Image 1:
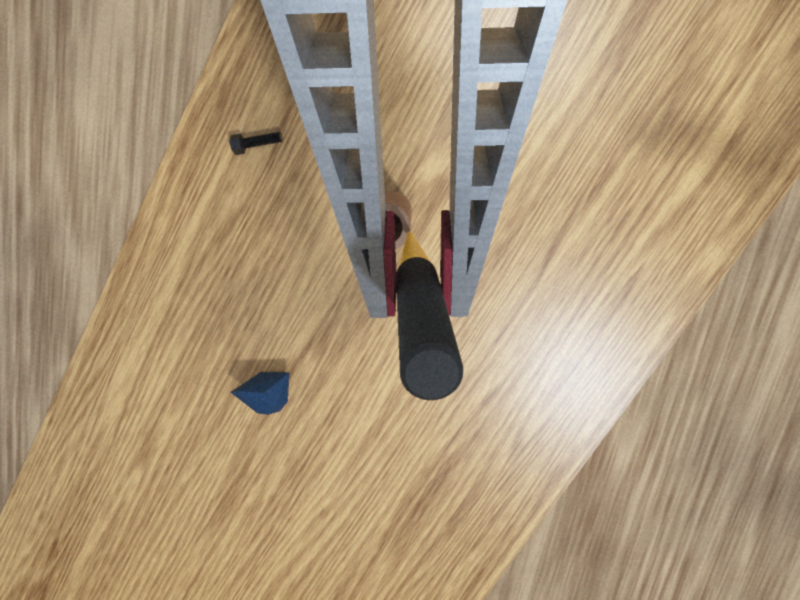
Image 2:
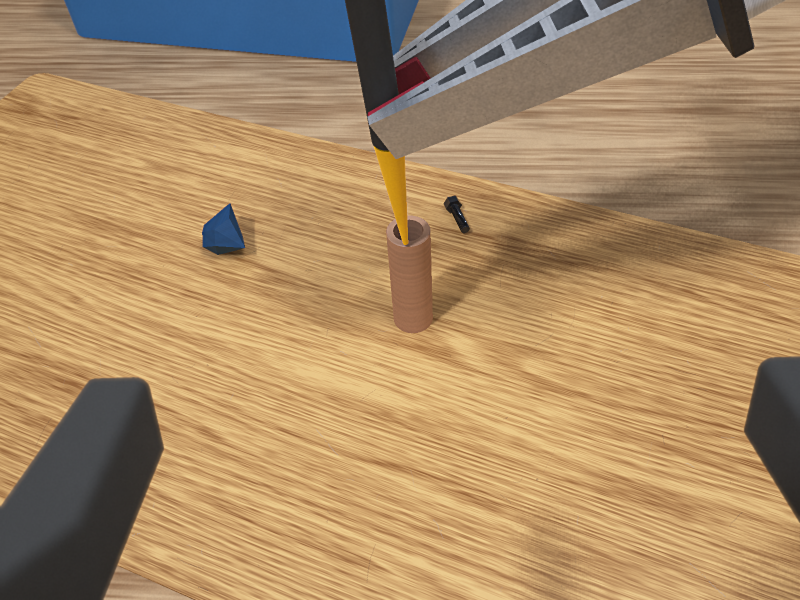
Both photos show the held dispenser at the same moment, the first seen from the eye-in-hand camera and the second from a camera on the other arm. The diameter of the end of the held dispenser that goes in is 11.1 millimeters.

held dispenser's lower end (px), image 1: (409, 234)
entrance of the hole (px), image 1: (385, 227)
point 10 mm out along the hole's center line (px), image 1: (384, 231)
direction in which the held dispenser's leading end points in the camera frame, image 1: [-0.02, -0.32, 0.95]
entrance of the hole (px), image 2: (408, 230)
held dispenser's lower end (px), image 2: (405, 242)
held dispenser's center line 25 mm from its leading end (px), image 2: (398, 199)
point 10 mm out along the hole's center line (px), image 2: (407, 212)
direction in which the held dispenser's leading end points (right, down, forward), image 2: [0.11, 0.59, 0.80]
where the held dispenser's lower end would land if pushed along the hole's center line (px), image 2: (405, 246)
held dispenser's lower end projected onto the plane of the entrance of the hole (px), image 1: (409, 233)
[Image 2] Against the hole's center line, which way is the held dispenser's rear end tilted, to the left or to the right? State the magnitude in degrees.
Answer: 4 degrees left
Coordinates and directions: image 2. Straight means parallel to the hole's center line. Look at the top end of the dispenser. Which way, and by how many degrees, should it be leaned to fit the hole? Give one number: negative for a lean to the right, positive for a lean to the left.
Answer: -4°
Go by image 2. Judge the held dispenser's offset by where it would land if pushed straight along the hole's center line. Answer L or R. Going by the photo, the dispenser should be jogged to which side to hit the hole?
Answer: R
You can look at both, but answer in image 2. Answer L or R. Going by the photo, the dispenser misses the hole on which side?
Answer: L
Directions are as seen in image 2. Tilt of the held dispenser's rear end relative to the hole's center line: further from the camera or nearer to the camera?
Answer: nearer
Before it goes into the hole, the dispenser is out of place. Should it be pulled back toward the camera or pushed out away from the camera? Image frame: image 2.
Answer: Pushed out
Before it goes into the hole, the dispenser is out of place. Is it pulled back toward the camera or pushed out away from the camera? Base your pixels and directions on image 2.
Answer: Pulled back
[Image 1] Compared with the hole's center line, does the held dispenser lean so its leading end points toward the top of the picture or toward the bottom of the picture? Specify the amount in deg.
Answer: 4 degrees up
